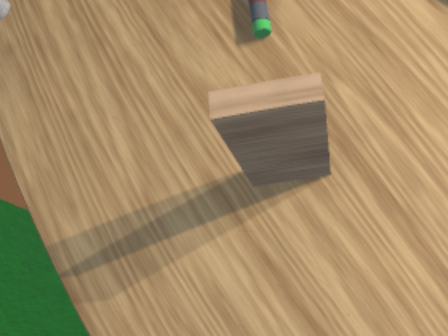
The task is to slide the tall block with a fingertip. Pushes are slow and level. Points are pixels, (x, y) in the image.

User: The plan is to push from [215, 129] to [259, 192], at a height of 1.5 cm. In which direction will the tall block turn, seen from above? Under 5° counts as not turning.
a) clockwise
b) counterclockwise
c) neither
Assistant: b
